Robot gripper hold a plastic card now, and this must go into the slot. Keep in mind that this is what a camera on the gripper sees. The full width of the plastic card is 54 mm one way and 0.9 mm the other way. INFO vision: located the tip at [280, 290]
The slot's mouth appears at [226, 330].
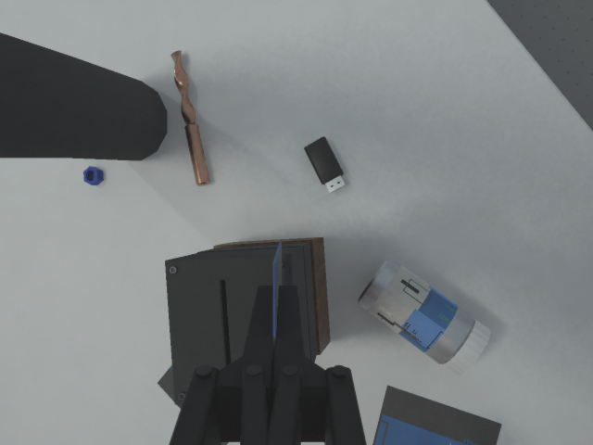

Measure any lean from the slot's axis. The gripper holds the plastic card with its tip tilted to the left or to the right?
The tip is tilted to the left.
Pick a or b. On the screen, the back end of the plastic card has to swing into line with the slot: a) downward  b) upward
b
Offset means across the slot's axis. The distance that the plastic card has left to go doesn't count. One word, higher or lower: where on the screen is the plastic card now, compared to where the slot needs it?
higher
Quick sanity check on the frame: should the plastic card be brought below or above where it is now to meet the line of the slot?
Below
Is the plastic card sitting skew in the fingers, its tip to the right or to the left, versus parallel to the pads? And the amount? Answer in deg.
0 degrees
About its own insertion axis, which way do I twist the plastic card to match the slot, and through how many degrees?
Counterclockwise, through 4 degrees.
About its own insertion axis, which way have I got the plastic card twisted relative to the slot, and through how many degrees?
Clockwise, through 4 degrees.
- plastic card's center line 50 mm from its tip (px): [277, 314]
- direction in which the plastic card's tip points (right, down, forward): [0.00, -0.05, 1.00]
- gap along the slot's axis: 2.5 mm
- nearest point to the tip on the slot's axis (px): [224, 331]
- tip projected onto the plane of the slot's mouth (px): [281, 289]
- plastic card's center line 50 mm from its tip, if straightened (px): [261, 309]
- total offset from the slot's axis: 39.3 mm
